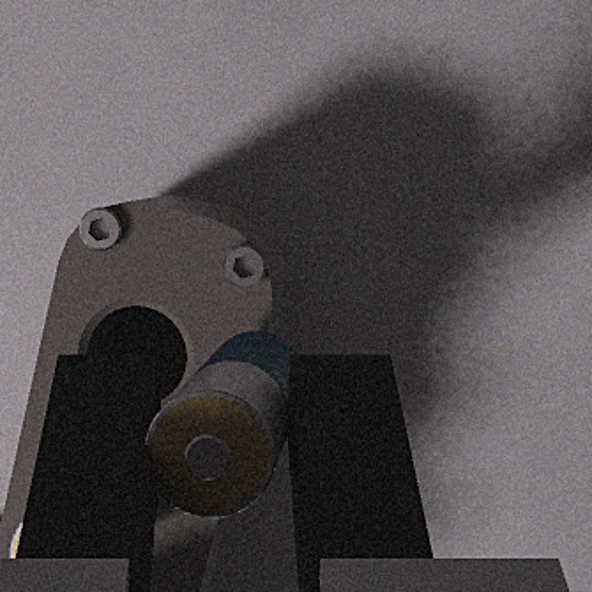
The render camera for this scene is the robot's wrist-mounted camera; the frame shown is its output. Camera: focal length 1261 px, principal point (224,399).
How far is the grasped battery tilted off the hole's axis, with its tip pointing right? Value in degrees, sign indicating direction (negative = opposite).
1
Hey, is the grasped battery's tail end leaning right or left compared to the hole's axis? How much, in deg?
left, 1°
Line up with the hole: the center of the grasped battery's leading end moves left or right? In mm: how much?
left, 19 mm
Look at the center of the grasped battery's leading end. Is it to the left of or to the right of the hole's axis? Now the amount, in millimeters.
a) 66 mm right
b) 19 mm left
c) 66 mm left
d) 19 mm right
d
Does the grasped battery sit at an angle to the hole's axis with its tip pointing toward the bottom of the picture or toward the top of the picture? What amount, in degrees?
0°
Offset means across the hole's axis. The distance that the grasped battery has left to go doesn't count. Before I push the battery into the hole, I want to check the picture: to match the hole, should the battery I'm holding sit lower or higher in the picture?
higher
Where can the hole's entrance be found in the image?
(135,357)
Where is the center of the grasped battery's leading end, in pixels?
(256,378)
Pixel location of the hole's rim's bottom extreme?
(136,407)
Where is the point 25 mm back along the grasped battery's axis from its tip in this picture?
(236,411)
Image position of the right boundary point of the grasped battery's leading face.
(305,380)
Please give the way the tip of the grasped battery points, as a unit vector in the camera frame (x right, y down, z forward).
[0.13, -0.18, 0.98]
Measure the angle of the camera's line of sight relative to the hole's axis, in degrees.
13°
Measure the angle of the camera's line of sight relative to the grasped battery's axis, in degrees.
11°
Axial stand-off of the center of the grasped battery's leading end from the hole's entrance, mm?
Hard to tell from nearly end-on: probably 0 to 19 mm. A side view would settle it.
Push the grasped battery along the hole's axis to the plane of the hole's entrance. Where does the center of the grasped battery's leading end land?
(260,370)
